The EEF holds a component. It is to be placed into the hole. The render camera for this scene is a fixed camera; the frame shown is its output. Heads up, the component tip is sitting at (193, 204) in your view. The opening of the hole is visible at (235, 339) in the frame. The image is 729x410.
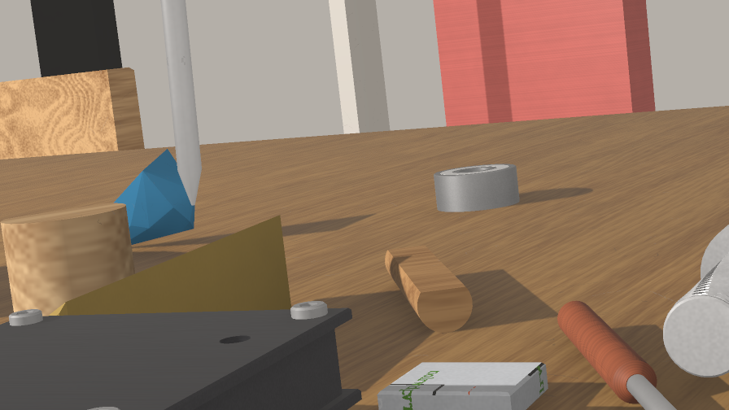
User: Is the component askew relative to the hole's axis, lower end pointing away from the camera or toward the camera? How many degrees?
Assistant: 4.7 degrees away

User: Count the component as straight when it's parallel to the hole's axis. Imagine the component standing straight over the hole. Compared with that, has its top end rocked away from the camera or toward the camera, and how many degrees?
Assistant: Toward the camera, 4.7 degrees.

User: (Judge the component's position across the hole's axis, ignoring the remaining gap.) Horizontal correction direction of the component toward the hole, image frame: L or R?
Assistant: R

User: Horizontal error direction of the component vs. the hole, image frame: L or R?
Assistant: L

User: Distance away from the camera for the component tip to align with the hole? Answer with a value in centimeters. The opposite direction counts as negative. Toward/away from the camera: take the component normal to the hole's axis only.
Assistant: -0.57

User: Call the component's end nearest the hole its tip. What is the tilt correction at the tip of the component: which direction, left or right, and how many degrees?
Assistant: Right, 1.8°

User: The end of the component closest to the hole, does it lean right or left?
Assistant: It leans left.
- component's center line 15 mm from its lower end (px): (184, 115)
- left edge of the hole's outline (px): (218, 341)
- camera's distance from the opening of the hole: 22.1 cm
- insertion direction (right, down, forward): [0.11, 0.99, 0.12]
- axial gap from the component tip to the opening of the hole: 2.23 cm
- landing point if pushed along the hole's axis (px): (210, 335)
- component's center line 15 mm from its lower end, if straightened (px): (181, 115)
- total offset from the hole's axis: 0.70 cm
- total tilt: 5.1 degrees
